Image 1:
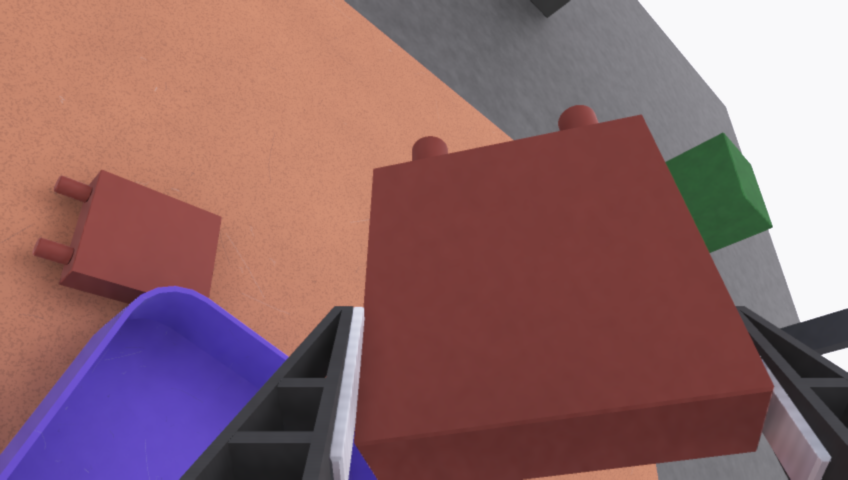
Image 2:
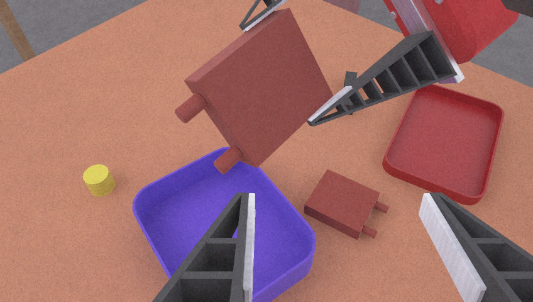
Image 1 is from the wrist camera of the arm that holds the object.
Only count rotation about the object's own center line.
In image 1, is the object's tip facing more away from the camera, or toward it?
away

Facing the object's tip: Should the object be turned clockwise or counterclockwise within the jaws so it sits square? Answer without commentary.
counterclockwise
